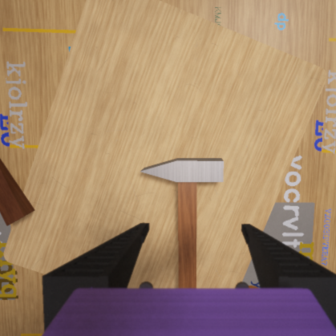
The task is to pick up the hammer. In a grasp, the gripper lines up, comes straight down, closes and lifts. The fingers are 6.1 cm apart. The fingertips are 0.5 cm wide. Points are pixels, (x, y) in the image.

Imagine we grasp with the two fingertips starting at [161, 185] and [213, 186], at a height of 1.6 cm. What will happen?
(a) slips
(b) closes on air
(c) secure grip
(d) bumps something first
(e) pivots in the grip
c
